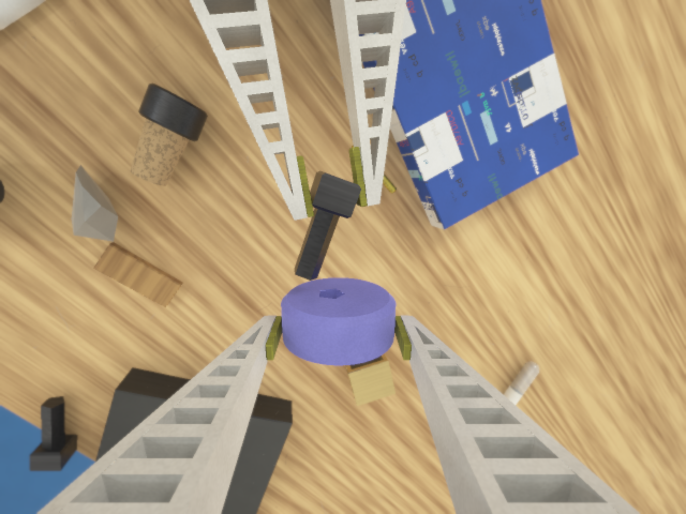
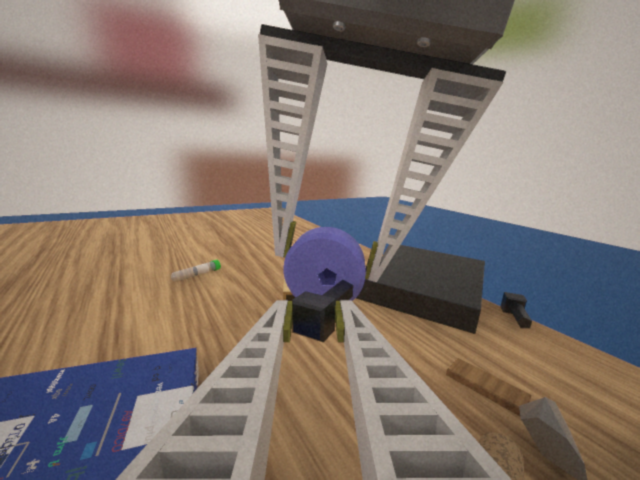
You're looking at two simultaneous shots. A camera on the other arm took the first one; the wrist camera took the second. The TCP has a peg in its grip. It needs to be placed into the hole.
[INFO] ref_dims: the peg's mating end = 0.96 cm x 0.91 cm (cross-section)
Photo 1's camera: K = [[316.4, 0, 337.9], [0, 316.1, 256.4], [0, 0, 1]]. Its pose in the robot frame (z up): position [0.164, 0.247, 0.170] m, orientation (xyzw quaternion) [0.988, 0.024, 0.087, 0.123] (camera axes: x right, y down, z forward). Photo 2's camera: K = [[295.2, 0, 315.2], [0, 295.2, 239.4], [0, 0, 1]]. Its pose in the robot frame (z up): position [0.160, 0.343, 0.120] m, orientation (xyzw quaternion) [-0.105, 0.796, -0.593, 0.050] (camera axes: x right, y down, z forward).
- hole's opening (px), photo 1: (331, 293)
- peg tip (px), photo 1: (304, 274)
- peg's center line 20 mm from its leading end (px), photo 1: (322, 225)
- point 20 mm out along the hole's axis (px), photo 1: (330, 242)
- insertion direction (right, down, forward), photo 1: [0.00, 0.96, 0.27]
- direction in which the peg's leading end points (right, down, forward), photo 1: [-0.34, 0.91, 0.23]
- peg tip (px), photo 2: (345, 289)
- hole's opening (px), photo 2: (327, 277)
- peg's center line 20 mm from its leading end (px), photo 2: (327, 304)
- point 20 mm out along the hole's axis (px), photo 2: (322, 294)
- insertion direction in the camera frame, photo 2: [0.15, -0.26, 0.95]
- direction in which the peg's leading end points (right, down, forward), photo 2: [0.48, -0.19, 0.86]
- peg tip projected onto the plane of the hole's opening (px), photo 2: (346, 282)
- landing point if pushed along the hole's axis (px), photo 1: (305, 293)
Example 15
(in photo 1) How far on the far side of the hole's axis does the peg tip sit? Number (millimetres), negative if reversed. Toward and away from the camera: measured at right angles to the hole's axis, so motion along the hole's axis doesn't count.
1
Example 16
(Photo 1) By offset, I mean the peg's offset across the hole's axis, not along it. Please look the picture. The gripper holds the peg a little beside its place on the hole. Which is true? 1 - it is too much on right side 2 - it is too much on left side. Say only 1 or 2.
2
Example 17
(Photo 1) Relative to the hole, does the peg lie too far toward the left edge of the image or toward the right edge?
It lies too far toward the left edge.
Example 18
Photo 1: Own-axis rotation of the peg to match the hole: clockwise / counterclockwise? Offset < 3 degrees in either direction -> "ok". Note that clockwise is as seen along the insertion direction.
clockwise
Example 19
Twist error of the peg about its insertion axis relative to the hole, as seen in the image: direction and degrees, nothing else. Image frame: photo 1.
counterclockwise 12°
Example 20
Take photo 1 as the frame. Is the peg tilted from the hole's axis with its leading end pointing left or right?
left
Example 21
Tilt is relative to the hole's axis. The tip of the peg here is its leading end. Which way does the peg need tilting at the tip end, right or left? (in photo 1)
Right
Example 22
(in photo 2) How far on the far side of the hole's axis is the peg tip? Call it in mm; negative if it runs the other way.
1
